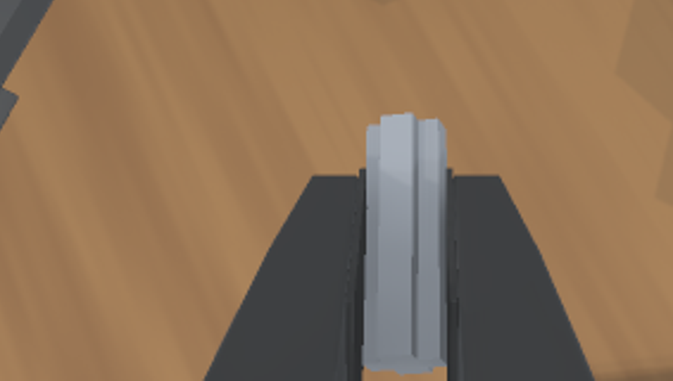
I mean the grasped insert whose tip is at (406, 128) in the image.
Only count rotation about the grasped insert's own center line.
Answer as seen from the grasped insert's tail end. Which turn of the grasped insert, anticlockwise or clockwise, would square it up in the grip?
Clockwise

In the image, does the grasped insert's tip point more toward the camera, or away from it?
Away

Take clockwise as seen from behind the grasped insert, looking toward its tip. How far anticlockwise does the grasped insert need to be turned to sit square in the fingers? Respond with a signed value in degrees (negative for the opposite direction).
-15
